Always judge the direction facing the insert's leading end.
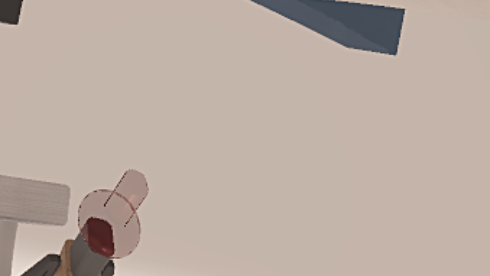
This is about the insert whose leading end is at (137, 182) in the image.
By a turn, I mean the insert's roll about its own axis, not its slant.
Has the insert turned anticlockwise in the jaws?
no
